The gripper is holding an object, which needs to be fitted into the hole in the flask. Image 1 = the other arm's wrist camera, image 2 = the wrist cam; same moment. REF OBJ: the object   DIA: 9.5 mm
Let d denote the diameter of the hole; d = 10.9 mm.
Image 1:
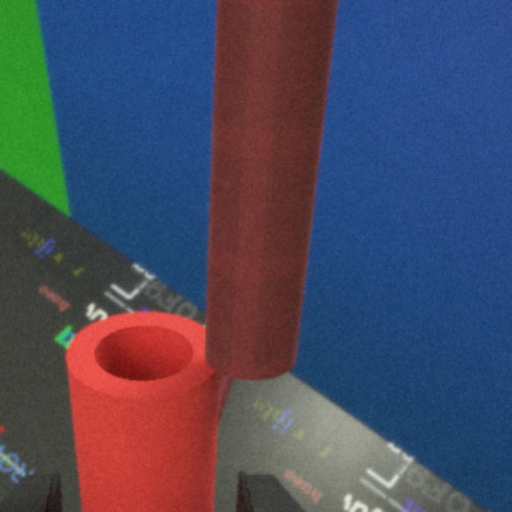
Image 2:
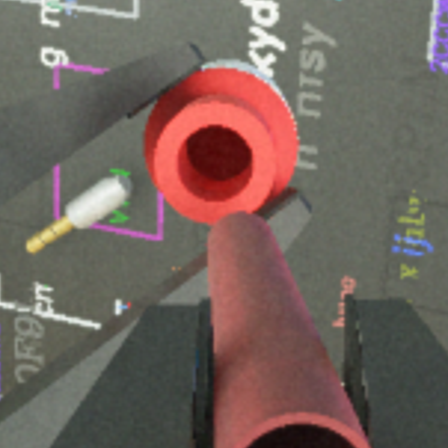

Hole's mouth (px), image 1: [143, 351]
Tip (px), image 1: [249, 355]
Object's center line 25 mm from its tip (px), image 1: [269, 104]
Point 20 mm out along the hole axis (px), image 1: [139, 173]
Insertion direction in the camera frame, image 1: [0.02, 0.79, 0.62]
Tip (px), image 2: [240, 244]
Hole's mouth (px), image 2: [215, 163]
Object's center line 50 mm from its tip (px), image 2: [255, 304]
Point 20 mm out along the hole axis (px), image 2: [211, 177]
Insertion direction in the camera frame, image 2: [-0.03, -0.11, 0.99]
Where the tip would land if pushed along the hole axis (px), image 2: [241, 242]
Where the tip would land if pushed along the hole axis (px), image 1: [248, 369]
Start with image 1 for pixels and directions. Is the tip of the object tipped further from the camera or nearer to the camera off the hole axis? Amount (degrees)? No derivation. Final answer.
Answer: Nearer, 3°
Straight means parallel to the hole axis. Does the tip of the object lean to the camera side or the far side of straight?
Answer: It leans to the camera side, by 3°.
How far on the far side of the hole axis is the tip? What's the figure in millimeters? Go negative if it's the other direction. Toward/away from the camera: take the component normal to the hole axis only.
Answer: -3
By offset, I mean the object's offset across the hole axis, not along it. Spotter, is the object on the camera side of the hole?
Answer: Yes
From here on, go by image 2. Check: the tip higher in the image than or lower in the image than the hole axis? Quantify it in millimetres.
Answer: Lower, 11 mm
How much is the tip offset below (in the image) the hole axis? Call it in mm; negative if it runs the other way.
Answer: 11
